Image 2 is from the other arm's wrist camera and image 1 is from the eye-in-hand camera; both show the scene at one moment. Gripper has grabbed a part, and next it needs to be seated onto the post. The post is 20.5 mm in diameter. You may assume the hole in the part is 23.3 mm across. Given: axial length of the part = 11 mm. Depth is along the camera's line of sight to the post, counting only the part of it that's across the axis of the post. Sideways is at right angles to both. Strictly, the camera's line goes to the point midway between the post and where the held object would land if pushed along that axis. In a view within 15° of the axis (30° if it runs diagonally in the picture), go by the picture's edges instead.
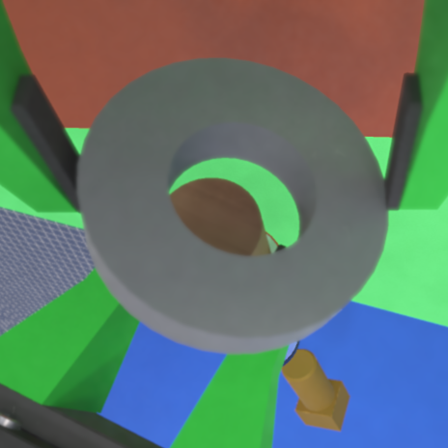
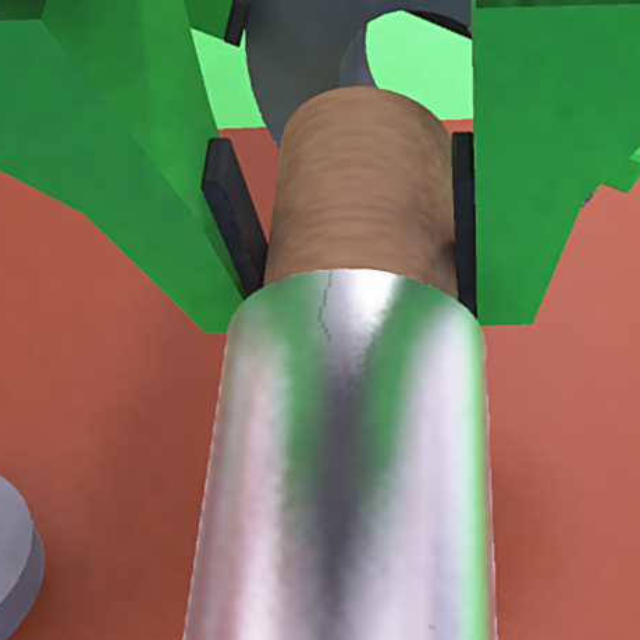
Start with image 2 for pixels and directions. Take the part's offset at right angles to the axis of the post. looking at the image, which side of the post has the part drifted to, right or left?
right

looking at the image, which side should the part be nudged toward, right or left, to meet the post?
left

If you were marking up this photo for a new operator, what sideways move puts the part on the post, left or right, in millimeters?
Left, 7.0 mm

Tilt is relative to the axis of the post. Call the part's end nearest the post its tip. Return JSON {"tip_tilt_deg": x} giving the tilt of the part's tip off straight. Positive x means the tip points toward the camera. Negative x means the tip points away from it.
{"tip_tilt_deg": 8}

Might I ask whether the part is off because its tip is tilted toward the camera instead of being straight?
Yes

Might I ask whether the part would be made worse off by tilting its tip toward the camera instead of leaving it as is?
Yes

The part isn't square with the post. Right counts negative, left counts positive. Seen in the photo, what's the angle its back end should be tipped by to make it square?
16°
